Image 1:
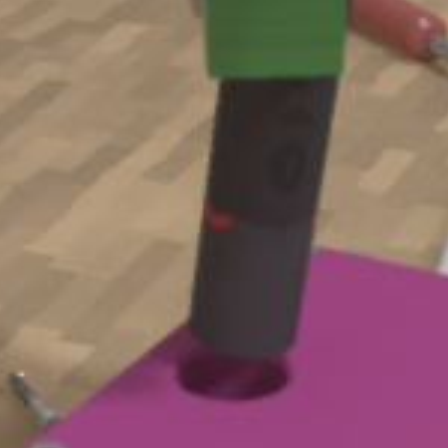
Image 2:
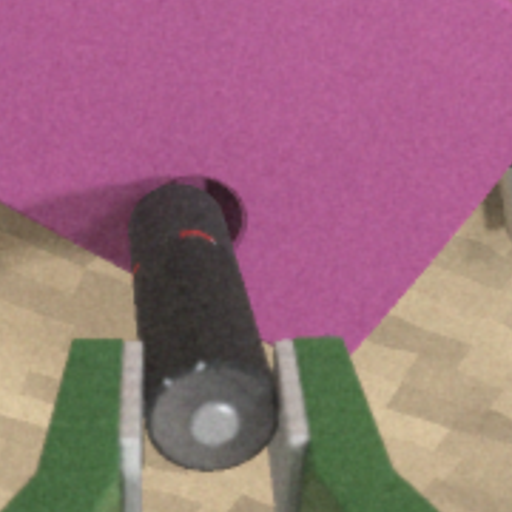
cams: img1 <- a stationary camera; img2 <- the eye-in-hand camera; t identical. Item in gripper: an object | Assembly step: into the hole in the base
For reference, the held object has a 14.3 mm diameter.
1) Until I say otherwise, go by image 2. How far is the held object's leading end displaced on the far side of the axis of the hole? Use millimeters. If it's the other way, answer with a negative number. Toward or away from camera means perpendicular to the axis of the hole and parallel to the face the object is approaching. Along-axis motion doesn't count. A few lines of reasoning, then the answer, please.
Image 2: tip at (176, 227), hole at (194, 222)
Image 1: tip at (241, 333), hole at (231, 371)
Let g be the gap along the axis, d the offset away from image 2's camera, and s the offset to the right in image 2
s ≈ -2.7 mm
In image 2 it looks 0.6 mm out along the axis: 0.5 g + 0.87 d + 0.01 s = 0.6
In image 1 it looks 5.1 mm out along the axis: 0.89 g - 0.07 d - 0.45 s = 5.1
Solving: g = 4.2 mm, d = -1.7 mm
So: -1.7
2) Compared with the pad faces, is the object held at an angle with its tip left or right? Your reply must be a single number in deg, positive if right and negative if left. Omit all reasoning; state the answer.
-4
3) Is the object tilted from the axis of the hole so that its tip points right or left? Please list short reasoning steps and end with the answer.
Tip at (176, 227)
50 mm back along its center line: (213, 420)
If it were straight, that would be at (183, 460)
The difference has a component of 32.2 px right
At about 9.55 px/mm, that's 32.2 / 9.55 = 3.4 mm
Its tail end leans asin(3.4 / 50) = 4° that way, so its tip points left
So: Left
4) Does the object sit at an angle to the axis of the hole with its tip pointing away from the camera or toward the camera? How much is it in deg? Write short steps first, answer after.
If it were straight, the object would be seen about 30° from end-on
It's seen about 24° from end-on
Its tail end leans 30 - 24 = 6° toward the camera, so its tip points away from the camera
So: Away, 6°
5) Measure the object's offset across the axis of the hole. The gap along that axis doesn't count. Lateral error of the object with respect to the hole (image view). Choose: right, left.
Left
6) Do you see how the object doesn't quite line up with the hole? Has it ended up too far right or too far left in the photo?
It's ended up too far left.
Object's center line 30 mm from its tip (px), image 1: (273, 118)
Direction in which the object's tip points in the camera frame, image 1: [-0.16, 0.80, 0.58]
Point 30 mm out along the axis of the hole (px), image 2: (201, 339)
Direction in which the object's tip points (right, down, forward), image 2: [-0.07, -0.26, 0.96]
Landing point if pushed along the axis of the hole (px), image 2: (176, 213)
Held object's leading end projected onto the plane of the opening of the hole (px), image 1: (241, 361)
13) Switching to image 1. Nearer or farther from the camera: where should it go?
nearer
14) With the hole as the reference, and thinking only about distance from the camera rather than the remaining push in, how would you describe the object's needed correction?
Closer to the camera
